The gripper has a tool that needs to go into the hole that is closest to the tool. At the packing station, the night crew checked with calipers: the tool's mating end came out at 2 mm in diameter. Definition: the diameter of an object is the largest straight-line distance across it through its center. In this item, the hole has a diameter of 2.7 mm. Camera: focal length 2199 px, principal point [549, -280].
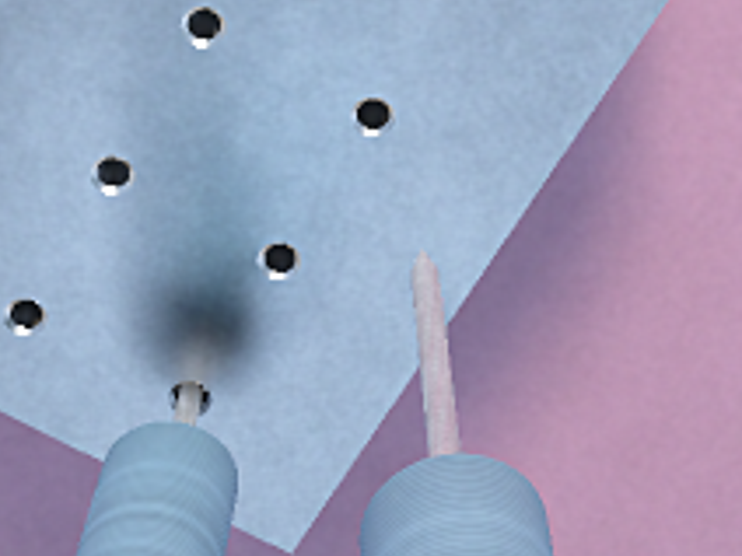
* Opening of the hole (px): [372, 117]
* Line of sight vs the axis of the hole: 28.4°
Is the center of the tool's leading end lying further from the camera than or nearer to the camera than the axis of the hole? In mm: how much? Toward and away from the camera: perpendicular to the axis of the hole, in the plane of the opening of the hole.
1.7 mm nearer
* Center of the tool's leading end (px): [422, 251]
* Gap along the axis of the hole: 21.9 mm
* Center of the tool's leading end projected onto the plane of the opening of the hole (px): [435, 105]
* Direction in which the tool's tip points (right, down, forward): [-0.11, -0.31, 0.94]
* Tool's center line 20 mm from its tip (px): [441, 423]
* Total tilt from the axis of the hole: 6.2°
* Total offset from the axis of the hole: 5.2 mm
